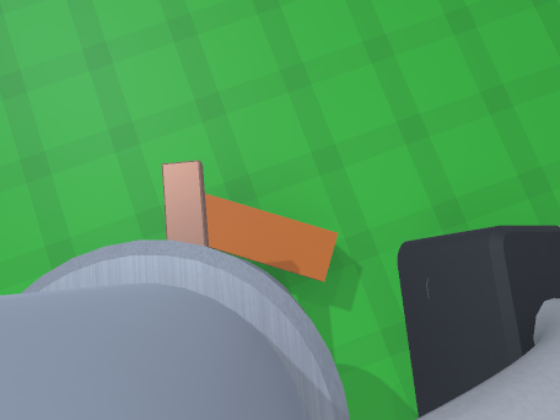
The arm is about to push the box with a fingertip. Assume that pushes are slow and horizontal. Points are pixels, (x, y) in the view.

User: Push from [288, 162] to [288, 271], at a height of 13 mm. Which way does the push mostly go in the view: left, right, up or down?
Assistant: down

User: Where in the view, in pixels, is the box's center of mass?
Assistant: [263, 238]

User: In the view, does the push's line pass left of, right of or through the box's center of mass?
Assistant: Right of it

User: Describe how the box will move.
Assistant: It slides, and turns clockwise by about 50° (seen from above).
